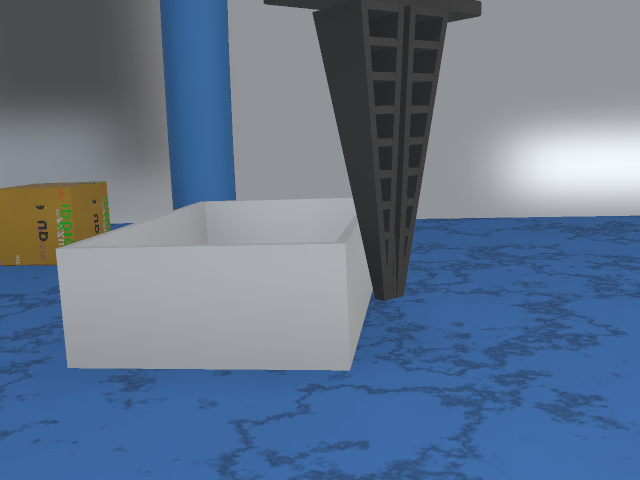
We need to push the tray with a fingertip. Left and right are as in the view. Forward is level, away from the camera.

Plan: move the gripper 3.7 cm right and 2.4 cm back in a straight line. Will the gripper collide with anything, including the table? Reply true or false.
false
